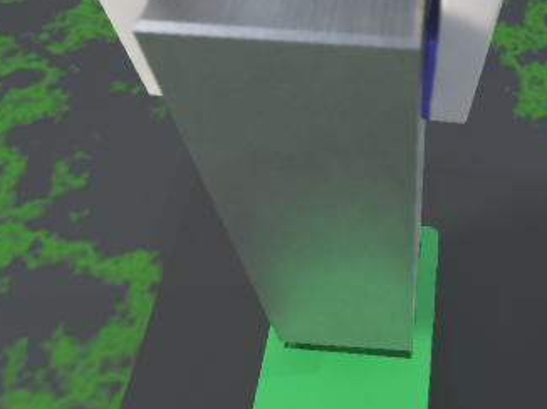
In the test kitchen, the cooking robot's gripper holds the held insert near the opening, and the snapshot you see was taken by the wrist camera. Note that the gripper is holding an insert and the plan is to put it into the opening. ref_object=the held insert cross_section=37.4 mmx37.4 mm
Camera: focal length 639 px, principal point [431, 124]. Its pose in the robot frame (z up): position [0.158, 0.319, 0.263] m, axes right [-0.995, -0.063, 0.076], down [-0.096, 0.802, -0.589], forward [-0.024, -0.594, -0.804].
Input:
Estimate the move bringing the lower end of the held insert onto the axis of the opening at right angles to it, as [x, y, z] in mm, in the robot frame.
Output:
[-0.2, -2.5, 0.0]
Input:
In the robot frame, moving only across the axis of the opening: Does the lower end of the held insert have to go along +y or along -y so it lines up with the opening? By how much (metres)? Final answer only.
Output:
0.0025 m -y
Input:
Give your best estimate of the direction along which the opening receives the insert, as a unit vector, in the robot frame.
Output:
[0.00, 0.00, -1.00]
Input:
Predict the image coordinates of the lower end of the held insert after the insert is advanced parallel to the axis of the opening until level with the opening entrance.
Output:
[354, 299]
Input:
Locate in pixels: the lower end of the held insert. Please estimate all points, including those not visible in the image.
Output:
[354, 285]
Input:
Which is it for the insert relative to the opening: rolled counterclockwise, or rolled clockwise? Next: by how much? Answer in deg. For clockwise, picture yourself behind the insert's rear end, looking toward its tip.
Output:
0°
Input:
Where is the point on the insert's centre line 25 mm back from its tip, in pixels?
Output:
[348, 247]
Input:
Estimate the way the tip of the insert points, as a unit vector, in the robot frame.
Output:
[-0.04, 0.01, -1.00]
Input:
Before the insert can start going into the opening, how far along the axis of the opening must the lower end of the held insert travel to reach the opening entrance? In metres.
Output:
0.0116 m
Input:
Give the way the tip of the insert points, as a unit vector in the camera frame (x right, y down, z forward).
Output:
[-0.03, 0.60, 0.80]
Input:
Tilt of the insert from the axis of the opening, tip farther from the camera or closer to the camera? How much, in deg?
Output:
1° closer
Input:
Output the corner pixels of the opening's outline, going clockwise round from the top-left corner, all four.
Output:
[306, 231], [421, 242], [412, 358], [283, 347]
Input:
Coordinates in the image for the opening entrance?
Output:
[356, 291]
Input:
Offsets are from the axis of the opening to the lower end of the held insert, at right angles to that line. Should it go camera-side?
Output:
No.
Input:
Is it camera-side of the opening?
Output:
Yes.
